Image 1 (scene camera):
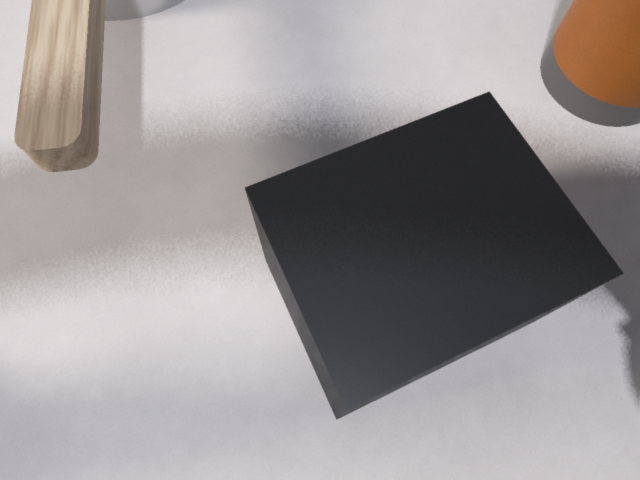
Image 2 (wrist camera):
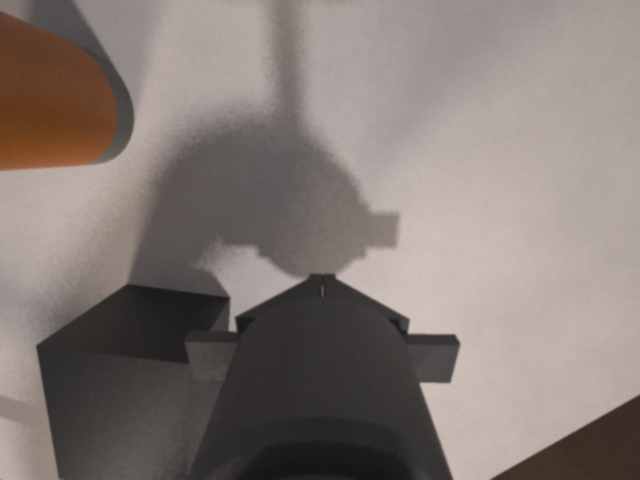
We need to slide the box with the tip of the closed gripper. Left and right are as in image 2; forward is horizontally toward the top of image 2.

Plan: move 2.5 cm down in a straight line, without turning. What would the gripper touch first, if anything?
Nothing
